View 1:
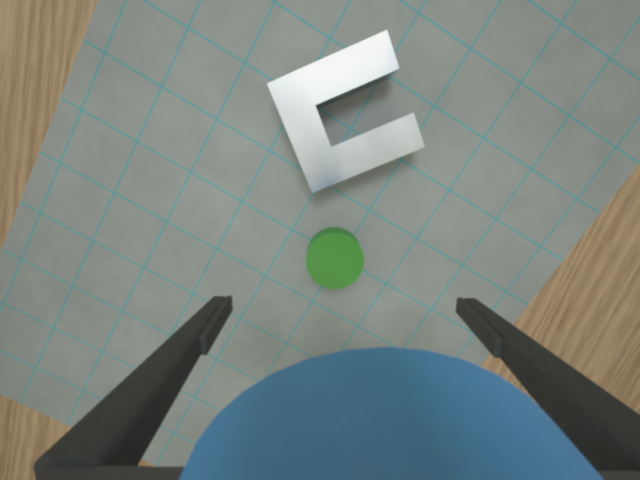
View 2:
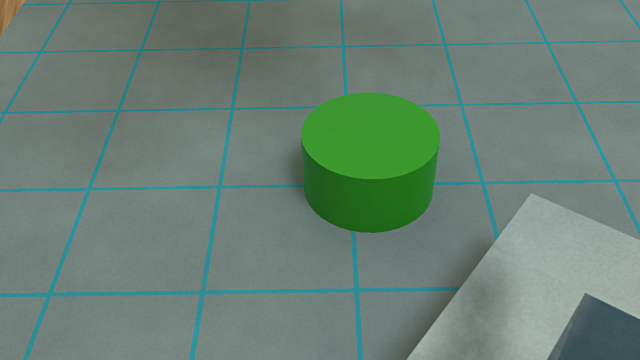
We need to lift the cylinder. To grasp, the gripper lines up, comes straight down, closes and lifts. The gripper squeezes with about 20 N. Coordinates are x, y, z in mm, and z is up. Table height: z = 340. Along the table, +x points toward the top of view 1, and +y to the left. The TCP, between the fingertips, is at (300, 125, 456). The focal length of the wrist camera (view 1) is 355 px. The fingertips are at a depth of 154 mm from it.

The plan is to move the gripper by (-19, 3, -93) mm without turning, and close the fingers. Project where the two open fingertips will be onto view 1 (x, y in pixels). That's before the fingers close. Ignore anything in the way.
(262, 273) and (400, 274)

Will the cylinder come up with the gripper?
No
